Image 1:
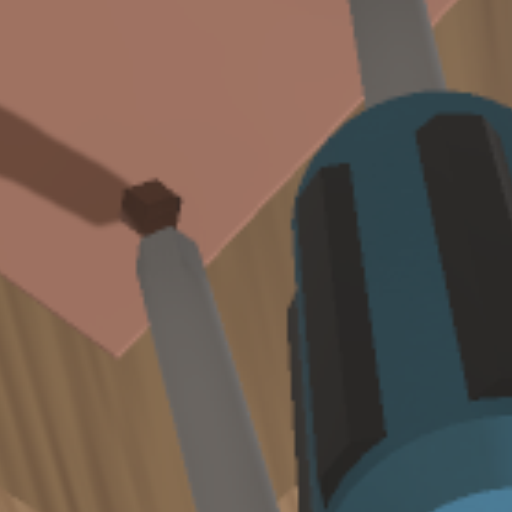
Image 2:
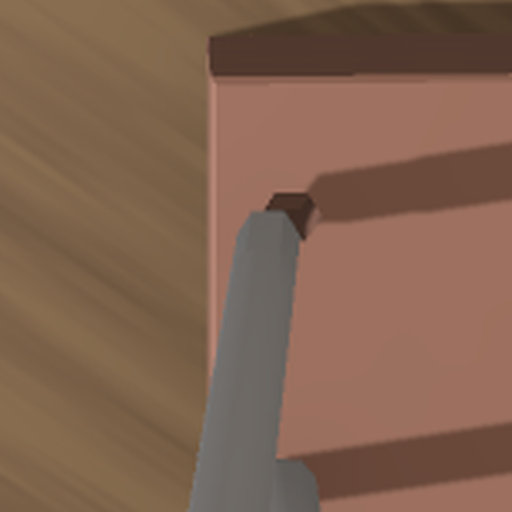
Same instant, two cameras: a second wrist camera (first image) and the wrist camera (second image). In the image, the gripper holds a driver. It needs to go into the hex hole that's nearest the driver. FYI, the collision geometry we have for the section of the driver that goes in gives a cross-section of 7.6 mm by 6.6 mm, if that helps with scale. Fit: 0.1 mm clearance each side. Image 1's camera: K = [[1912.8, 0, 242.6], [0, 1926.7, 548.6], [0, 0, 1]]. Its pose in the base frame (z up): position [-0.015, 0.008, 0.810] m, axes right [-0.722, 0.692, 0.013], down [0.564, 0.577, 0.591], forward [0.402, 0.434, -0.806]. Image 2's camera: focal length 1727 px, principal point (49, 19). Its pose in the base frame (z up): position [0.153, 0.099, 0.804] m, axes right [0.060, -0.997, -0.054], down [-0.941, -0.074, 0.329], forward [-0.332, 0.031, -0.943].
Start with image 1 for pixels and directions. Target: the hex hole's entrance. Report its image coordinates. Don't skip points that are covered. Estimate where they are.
(150, 209)
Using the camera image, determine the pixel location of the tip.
(165, 253)
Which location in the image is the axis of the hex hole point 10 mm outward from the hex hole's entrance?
(148, 249)
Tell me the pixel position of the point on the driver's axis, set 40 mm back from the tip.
(221, 453)
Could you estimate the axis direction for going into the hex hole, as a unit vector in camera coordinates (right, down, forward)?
[-0.01, -0.59, 0.81]
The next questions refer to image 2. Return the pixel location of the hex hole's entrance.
(290, 217)
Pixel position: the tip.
(269, 232)
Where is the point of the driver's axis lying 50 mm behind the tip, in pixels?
(230, 501)
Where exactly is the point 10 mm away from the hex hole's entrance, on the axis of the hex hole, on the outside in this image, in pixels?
(297, 253)
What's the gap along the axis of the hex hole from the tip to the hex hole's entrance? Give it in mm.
6.0 mm
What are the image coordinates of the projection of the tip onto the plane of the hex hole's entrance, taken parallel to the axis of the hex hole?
(265, 211)
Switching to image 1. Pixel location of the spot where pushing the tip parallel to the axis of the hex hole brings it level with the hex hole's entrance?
(166, 229)
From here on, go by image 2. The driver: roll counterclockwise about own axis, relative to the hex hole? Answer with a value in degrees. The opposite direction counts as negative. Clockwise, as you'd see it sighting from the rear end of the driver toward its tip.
1.2
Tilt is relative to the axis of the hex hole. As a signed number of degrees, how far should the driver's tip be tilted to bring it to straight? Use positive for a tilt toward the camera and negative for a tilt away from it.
-3.4°
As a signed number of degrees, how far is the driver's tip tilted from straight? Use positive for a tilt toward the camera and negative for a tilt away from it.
+3.4°
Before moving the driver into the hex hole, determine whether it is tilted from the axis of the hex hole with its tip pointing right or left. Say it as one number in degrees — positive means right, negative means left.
8.5
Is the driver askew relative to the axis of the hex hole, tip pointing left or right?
right
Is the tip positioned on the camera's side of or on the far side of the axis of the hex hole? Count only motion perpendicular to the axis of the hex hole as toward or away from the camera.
camera's side
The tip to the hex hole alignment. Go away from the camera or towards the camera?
away
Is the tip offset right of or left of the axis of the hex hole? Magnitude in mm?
left, 2.9 mm
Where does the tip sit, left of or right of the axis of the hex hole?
left
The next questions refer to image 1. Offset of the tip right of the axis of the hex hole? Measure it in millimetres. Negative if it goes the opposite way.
2.0
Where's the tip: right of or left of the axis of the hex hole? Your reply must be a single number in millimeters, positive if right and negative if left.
2.0
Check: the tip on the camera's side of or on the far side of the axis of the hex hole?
far side
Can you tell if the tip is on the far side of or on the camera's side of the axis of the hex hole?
far side
